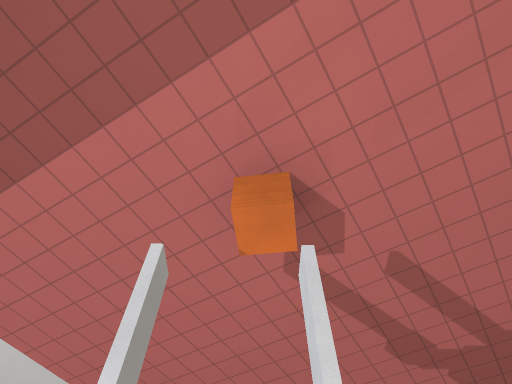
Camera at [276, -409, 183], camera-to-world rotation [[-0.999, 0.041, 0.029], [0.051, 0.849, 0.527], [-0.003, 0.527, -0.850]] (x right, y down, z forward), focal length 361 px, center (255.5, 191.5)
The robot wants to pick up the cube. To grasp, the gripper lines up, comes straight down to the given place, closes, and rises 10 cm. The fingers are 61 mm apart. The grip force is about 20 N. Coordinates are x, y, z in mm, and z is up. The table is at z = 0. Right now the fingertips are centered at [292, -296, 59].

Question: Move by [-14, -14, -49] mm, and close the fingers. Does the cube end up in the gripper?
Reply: Yes.

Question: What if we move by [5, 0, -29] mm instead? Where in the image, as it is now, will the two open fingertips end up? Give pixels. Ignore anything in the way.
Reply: [169, 221] and [285, 222]

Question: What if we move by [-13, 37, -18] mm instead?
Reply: [208, 286] and [318, 287]
